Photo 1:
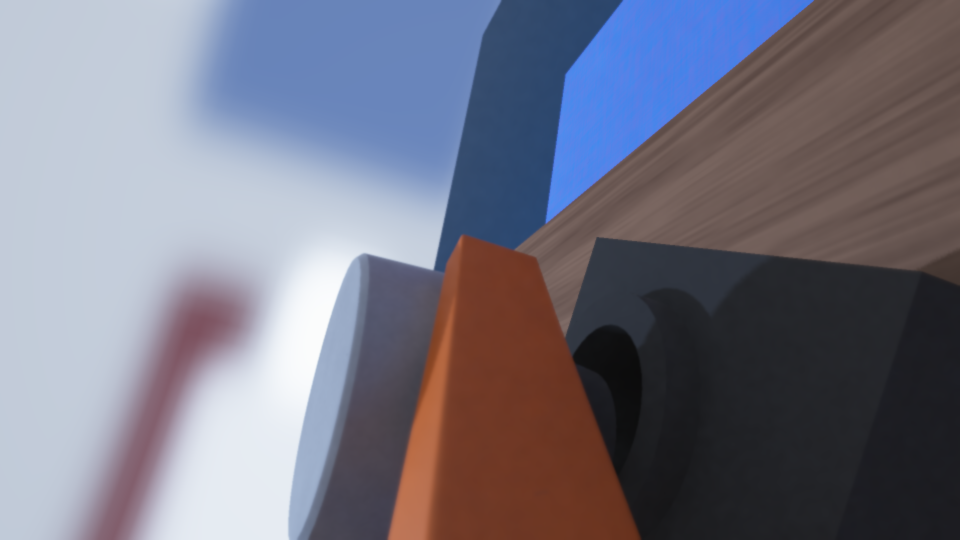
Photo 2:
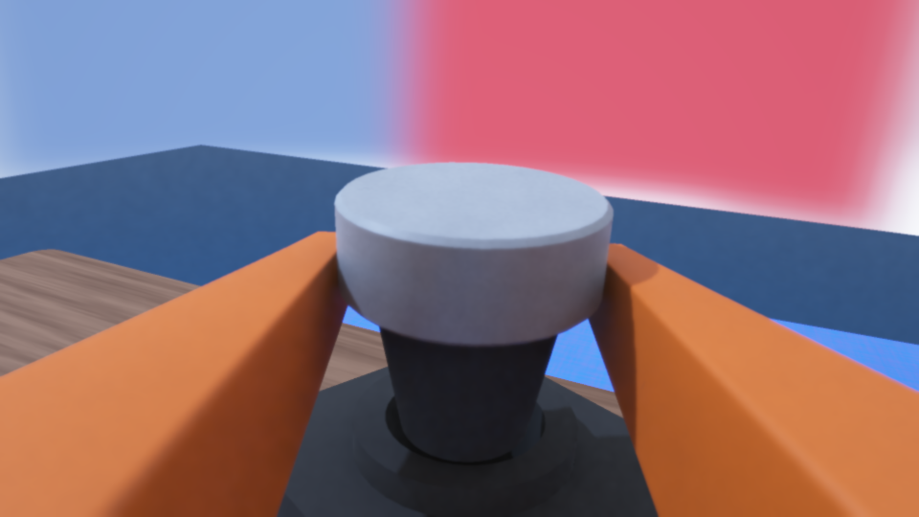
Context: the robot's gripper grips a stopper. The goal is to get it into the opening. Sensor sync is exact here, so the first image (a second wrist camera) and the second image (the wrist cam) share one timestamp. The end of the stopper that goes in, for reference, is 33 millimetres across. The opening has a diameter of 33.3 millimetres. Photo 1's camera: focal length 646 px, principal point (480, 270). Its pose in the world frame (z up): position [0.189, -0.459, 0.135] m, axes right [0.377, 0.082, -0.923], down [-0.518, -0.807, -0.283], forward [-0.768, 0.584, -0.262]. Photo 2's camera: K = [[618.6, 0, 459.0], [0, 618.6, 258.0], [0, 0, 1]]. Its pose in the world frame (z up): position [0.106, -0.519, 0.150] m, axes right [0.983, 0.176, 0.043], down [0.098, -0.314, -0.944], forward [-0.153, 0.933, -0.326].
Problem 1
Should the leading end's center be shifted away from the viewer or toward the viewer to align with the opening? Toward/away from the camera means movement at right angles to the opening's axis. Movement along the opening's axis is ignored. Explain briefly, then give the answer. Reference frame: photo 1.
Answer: Photo 1: leading end at (578, 439), opening at (591, 410)
Photo 2: leading end at (464, 419), opening at (465, 414)
Let g be the gap along the axis, d the offset away from photo 1's camera, and s the offset downward in photo 1
s ≈ 5.6 mm
In photo 1 it looks 1.1 mm out along the axis: 0.89 g + 0.46 d - 0.01 s = 1.1
In photo 2 it looks -0.2 mm across the axis (right is positive): -0.83 d - 0.56 s = -0.2
Solving: g = 3.1 mm, d = -3.5 mm
Final answer: Away

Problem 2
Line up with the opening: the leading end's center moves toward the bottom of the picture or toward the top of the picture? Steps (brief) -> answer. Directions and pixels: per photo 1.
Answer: Leading end at (578, 439), opening at (591, 410)
Gap along the axis ≈ 3.2 mm
Pushed straight in, it lands at (594, 443)
Its miss has a component of 31.2 px toward the bottom of the picture
Scale that way ≈ 5.55 px/mm
Offset = 31.2 / 5.55 = 5.6 mm
Final answer: Up

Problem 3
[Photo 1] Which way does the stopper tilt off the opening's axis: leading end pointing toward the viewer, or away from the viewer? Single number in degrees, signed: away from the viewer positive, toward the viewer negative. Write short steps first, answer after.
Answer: If it were straight, the stopper would be seen about 63° from end-on
It's seen about 62° from end-on
Its rear end leans 63 - 62 = 1° toward the viewer, so its leading end points away from the viewer
Final answer: 1

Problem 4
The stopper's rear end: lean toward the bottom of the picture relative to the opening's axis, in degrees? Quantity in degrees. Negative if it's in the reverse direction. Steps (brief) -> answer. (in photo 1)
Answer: Leading end at (578, 439)
30 mm back along its center line: (418, 410)
If it were straight, that would be at (419, 401)
The difference has a component of 9.2 px toward the bottom of the picture
At about 6.17 px/mm, that's 9.2 / 6.17 = 1.5 mm
Its rear end leans asin(1.5 / 30) = 3° that way, so its leading end points toward the top of the picture
Final answer: 3

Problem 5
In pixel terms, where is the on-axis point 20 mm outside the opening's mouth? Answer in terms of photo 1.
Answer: (493, 385)

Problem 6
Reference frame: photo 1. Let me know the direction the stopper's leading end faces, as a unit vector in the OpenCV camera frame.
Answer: [0.93, 0.24, 0.29]

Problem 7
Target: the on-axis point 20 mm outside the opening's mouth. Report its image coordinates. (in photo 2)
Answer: (470, 326)

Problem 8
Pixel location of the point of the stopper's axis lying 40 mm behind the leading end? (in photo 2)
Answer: (472, 226)

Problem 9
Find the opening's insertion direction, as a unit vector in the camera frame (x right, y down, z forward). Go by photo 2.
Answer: [-0.04, 0.94, 0.33]

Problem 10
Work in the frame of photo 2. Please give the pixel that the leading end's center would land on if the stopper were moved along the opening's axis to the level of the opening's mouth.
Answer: (463, 432)
